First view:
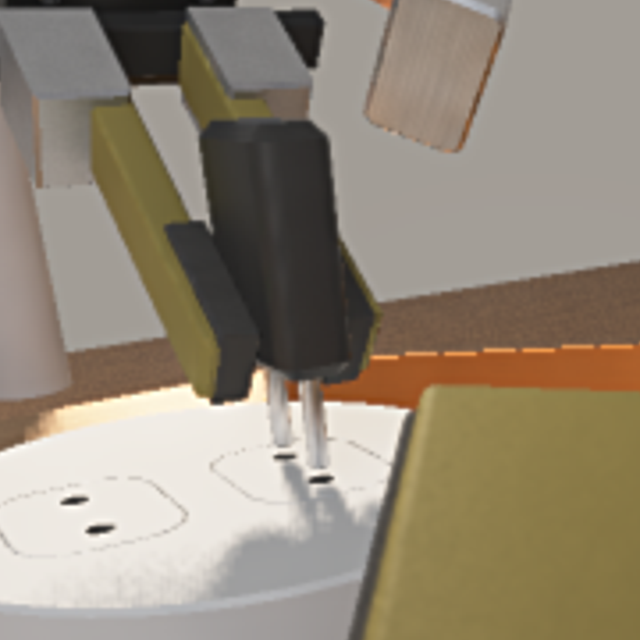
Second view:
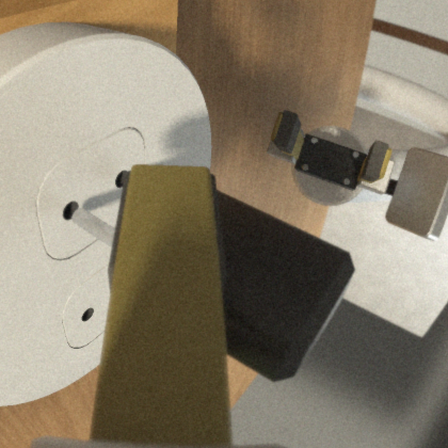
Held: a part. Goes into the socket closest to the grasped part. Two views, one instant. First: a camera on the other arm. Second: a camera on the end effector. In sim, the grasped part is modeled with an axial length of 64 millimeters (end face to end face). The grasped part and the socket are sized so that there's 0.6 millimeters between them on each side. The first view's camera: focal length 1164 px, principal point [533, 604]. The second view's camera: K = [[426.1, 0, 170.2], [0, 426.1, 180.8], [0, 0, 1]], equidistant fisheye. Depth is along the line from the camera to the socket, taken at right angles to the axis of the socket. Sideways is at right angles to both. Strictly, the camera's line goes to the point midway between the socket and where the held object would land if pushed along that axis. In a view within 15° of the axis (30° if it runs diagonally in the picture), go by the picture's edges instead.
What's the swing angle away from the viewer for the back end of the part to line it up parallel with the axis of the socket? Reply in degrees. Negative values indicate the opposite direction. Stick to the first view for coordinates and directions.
0
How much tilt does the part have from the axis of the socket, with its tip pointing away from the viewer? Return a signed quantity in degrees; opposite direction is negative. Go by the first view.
0
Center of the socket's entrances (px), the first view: [302, 467]
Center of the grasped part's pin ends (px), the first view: [301, 455]
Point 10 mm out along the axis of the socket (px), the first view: [296, 420]
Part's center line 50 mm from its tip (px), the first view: [269, 200]
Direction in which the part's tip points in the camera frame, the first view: [0.03, 0.90, 0.43]
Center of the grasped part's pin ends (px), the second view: [103, 197]
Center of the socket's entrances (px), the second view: [97, 194]
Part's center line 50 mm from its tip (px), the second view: [270, 290]
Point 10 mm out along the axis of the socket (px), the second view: [124, 209]
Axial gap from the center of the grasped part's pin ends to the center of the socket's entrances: 2.5 mm
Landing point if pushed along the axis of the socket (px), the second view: [97, 194]
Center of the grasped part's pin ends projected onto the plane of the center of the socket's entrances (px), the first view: [302, 467]
